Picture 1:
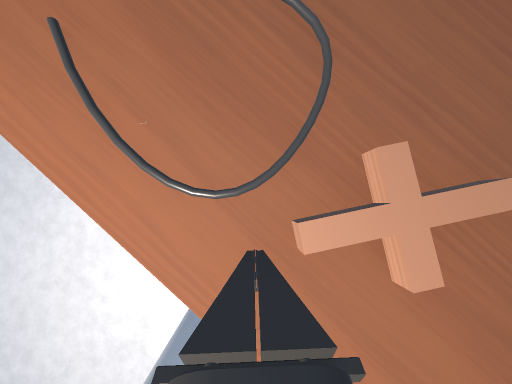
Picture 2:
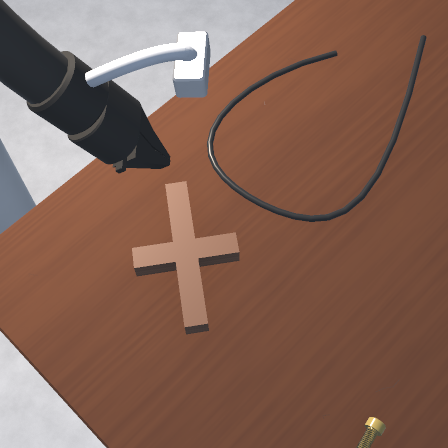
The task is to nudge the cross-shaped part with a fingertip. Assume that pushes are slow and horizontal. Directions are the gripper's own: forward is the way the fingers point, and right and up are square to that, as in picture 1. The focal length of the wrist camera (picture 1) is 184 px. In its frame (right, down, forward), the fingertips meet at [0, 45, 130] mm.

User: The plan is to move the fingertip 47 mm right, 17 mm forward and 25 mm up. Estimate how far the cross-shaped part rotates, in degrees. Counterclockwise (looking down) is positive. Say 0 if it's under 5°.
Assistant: -6

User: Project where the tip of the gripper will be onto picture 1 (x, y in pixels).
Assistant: [318, 209]

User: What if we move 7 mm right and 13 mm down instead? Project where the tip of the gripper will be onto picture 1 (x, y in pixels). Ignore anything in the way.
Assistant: [264, 266]
